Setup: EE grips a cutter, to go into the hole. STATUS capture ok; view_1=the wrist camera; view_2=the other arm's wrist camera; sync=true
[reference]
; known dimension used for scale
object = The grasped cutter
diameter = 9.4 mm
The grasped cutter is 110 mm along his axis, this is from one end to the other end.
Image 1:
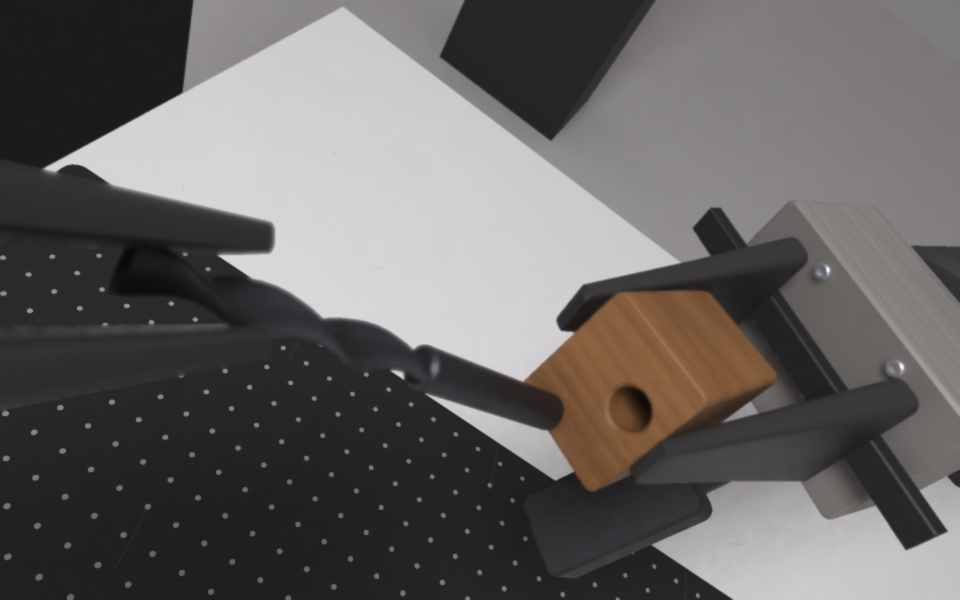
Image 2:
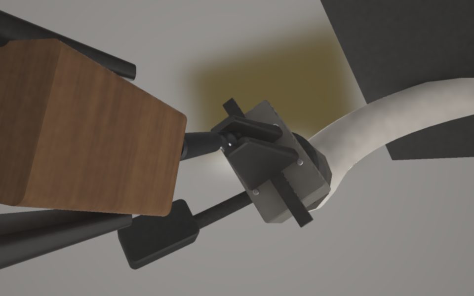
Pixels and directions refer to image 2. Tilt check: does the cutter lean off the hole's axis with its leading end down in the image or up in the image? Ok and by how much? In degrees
Down, 12 deg
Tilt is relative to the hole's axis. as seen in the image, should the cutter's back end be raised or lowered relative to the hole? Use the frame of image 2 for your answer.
it should be lowered.
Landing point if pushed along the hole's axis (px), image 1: [552, 411]
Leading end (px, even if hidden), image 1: [549, 412]
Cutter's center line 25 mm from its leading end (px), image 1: [490, 391]
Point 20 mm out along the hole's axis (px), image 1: [583, 423]
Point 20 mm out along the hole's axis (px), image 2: [153, 184]
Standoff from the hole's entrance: 1 mm
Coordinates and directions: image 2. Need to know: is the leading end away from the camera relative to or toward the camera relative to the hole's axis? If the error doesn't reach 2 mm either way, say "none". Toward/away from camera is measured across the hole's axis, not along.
Toward
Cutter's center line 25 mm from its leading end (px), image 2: [196, 144]
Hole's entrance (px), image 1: [628, 409]
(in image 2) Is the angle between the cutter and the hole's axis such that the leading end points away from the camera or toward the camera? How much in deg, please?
Toward, 14 deg
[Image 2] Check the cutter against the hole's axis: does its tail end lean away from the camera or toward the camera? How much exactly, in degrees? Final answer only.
Away, 14 deg
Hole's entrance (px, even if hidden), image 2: [118, 176]
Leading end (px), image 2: [172, 148]
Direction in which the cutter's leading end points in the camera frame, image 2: [-0.20, 0.06, -0.98]
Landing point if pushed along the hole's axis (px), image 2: [170, 147]
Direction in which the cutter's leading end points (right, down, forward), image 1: [0.60, 0.30, 0.74]
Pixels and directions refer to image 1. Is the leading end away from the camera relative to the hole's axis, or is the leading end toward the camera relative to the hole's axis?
Away
